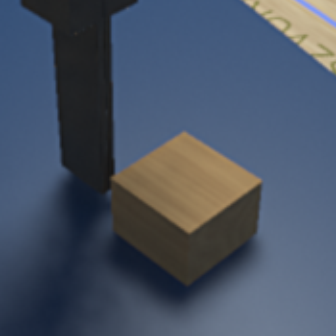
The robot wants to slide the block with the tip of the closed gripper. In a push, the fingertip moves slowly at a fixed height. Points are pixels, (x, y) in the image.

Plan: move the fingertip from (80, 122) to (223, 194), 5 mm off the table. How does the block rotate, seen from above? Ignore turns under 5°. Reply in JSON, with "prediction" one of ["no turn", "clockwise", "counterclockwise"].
{"prediction": "clockwise"}
